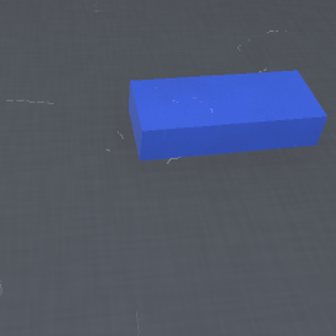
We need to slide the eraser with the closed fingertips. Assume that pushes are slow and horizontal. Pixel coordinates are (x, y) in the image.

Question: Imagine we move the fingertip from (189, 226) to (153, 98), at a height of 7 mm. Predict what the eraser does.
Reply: It slides, and turns clockwise by about 40° (seen from above).
